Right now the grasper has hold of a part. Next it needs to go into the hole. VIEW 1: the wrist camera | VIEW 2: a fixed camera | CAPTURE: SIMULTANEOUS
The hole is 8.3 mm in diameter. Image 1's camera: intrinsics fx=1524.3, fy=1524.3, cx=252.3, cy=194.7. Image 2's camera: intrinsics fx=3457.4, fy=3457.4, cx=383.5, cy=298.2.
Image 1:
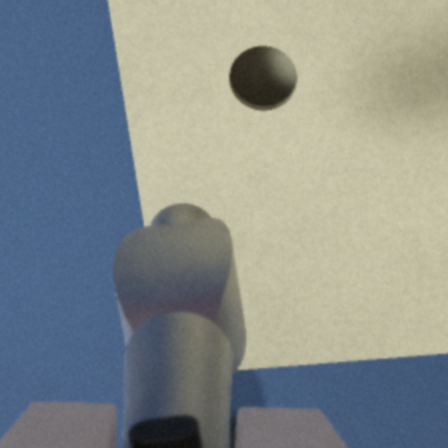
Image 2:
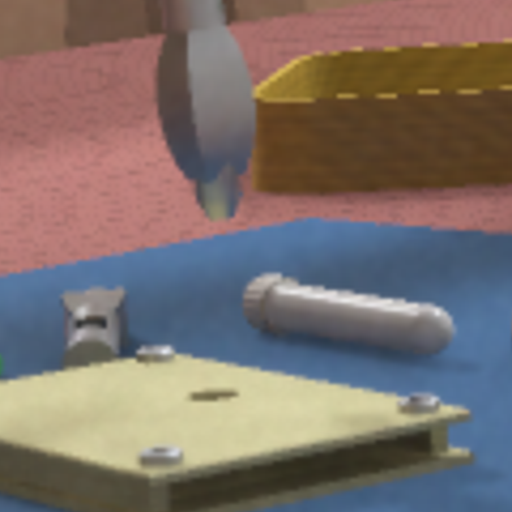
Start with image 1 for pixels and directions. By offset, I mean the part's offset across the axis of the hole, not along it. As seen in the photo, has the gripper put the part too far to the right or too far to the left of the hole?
It has put it too far to the left.
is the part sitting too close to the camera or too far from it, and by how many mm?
too far from the camera, 8.6 mm
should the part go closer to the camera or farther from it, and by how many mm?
closer to the camera, 8.6 mm
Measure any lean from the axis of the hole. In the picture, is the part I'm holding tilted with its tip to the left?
Yes
